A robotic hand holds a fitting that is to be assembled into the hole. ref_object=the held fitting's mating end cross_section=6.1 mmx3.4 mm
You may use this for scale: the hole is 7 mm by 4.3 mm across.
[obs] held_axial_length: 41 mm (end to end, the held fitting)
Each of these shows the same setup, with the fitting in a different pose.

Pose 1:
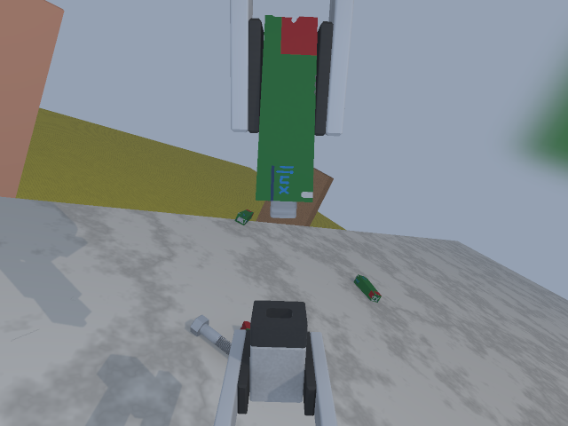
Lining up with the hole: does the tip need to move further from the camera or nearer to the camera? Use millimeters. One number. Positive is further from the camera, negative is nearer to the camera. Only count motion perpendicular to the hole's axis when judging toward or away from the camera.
0.0

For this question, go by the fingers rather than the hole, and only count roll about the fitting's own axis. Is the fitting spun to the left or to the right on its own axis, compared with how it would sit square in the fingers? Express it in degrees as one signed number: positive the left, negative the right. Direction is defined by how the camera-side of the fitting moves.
0

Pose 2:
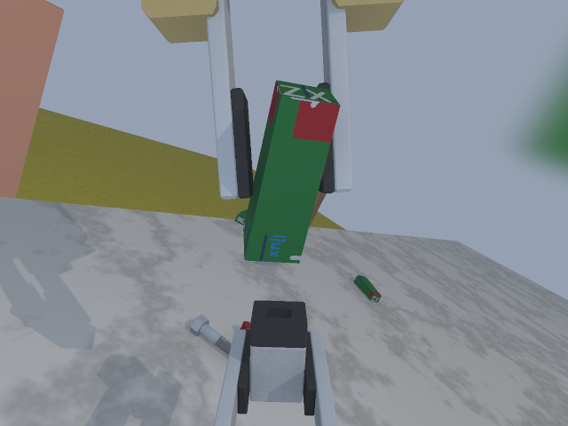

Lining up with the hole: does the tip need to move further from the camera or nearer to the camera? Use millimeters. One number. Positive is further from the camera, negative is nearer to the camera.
1.0

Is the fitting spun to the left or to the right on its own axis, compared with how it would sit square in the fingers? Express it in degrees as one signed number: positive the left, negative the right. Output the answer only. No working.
-5

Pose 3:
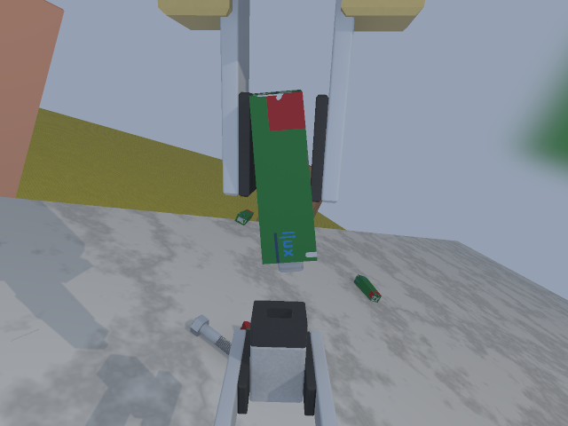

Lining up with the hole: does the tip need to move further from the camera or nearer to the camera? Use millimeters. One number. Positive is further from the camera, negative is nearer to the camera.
0.7

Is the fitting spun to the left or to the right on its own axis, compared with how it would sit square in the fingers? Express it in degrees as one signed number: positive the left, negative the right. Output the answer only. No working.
-9

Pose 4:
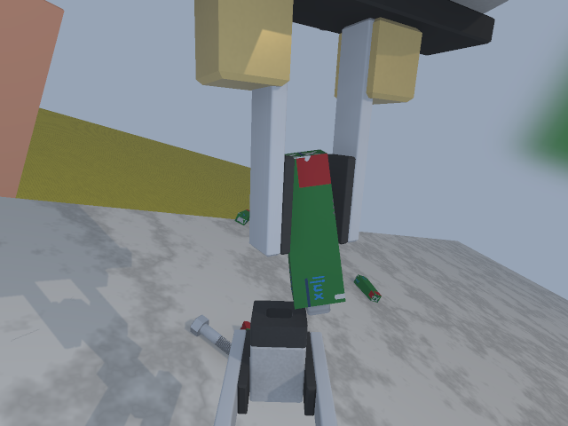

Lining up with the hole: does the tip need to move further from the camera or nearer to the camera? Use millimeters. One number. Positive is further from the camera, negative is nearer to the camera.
-1.0

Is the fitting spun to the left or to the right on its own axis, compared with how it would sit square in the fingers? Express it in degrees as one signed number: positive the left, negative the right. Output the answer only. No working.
27

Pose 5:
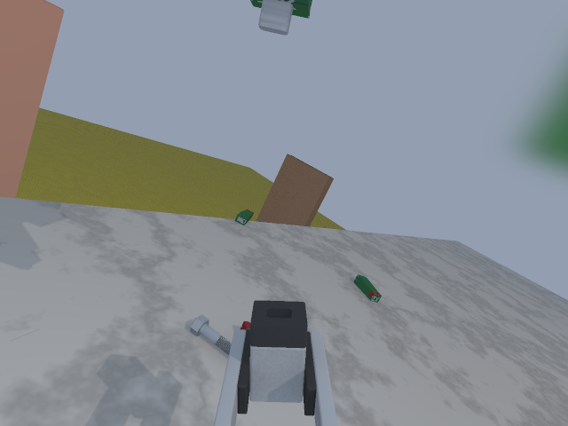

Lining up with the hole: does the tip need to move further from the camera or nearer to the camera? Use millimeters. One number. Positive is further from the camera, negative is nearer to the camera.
-1.4

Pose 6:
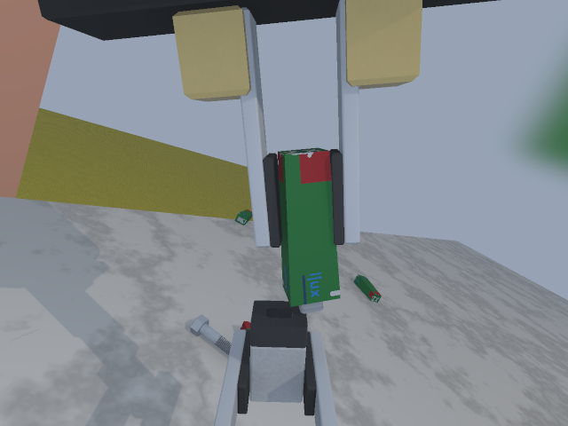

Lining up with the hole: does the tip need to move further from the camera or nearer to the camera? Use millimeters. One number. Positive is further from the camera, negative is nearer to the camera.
-1.0

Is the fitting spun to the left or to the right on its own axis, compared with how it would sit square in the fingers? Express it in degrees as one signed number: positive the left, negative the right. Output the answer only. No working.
-15

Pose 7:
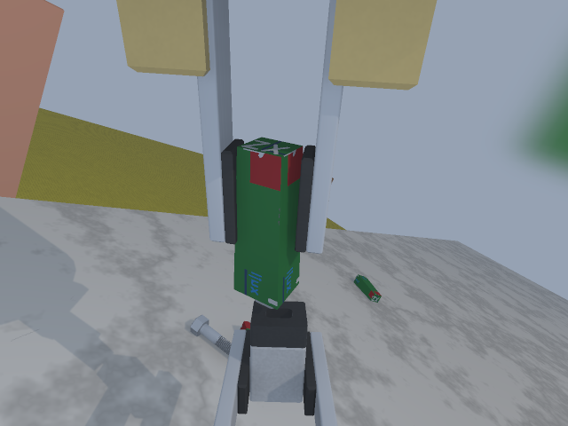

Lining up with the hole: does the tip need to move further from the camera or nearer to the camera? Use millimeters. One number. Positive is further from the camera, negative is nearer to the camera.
0.4

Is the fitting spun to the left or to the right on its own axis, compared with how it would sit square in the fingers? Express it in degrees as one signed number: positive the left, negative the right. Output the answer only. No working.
22

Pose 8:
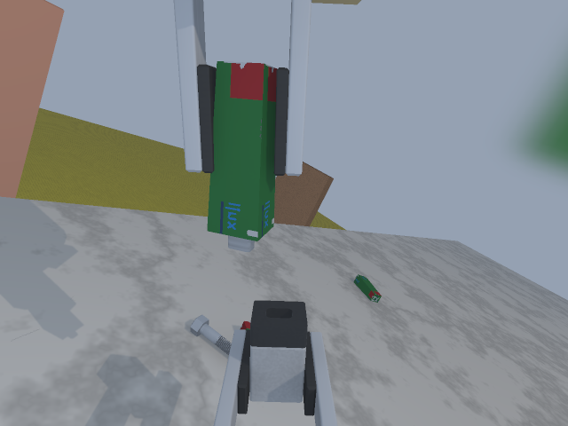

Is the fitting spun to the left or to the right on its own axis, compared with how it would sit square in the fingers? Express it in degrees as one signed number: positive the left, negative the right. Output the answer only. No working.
18
